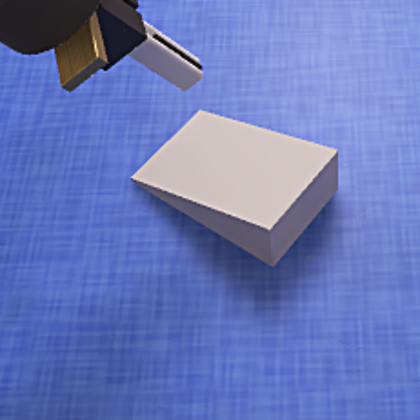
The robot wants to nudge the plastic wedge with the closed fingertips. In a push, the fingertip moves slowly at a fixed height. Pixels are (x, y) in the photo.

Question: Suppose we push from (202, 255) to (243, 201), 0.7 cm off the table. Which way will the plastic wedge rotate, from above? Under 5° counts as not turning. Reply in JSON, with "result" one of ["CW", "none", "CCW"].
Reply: {"result": "none"}
